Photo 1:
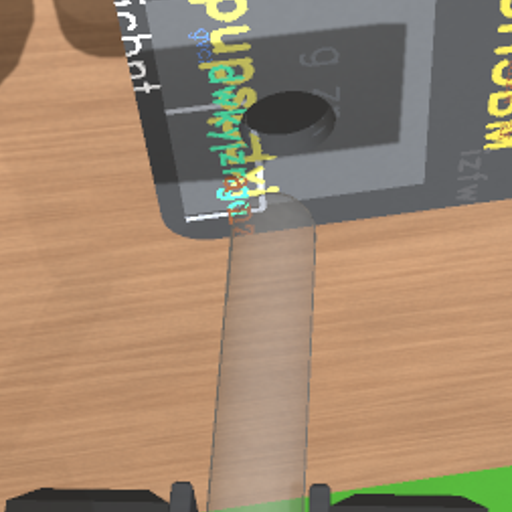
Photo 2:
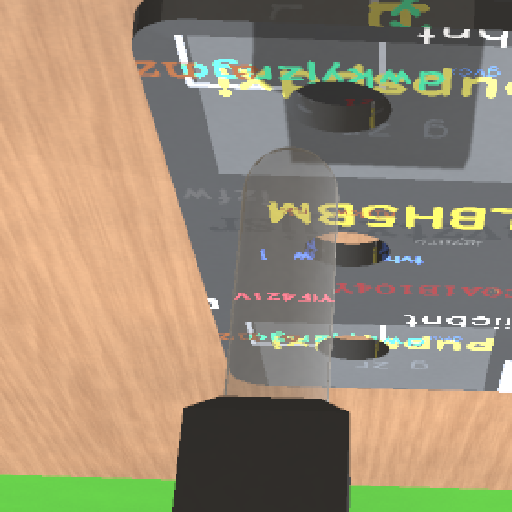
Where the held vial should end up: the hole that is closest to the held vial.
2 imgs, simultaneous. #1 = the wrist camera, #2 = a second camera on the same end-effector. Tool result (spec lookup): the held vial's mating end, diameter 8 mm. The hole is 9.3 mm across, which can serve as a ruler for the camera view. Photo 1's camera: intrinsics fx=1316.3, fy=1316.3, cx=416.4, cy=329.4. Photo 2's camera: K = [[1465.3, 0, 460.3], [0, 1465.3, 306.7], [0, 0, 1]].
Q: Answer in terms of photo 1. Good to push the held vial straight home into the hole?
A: No. Swing the held vial's tail end 10.8 deg to the right, pivoting on its tip. Move the held vial 2.4 mm to the right and 3.4 mm toward the viewer. Then guide it straight in.
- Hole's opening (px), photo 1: [287, 124]
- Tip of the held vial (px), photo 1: [275, 201]
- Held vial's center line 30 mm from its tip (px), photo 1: [256, 488]
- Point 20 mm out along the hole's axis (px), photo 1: [320, 297]
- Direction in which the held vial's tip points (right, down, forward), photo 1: [0.00, -0.85, 0.53]
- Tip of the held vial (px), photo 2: [293, 158]
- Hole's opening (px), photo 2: [339, 107]
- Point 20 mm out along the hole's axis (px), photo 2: [329, 320]
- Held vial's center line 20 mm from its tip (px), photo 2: [279, 362]
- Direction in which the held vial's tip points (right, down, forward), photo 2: [0.00, -0.85, 0.53]
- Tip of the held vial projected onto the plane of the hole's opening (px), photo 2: [297, 93]
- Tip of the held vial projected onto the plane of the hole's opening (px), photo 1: [267, 151]
